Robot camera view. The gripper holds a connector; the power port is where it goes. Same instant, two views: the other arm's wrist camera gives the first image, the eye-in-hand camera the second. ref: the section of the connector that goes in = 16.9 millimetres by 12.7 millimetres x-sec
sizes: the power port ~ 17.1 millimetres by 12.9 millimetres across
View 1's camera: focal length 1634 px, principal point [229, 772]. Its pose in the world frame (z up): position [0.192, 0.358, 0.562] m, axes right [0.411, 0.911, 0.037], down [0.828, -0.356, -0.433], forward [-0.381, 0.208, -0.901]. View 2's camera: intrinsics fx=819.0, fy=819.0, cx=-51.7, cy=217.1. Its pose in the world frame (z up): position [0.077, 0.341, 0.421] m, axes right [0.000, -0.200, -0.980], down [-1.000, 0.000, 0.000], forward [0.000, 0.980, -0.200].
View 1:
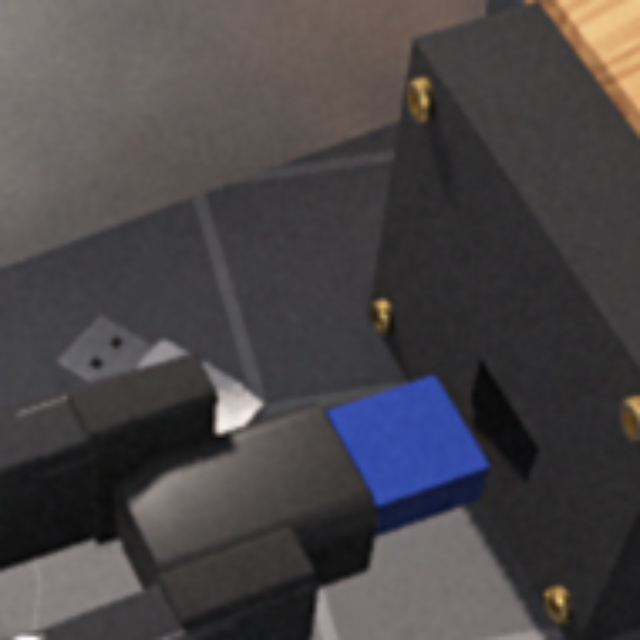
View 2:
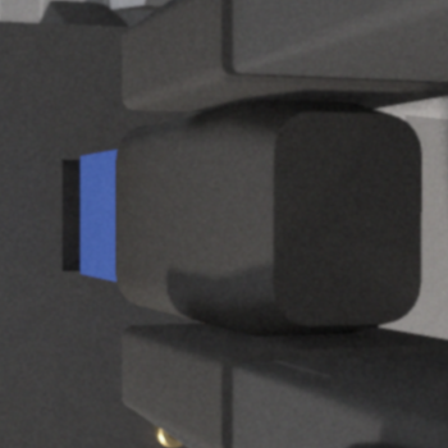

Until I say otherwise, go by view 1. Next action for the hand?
It's lined up and straight, so guide it straight in.
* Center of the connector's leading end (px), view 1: [455, 447]
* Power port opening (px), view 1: [500, 431]
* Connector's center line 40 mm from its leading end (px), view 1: [198, 537]
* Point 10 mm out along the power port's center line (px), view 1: [439, 453]
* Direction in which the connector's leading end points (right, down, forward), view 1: [0.91, -0.35, 0.20]
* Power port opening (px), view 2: [101, 215]
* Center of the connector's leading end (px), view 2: [121, 215]
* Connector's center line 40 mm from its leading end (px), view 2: [288, 217]
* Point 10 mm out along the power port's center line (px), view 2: [128, 215]
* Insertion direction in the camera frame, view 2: [-0.20, 0.00, 0.98]
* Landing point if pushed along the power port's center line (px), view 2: [101, 215]
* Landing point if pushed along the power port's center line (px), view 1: [501, 431]
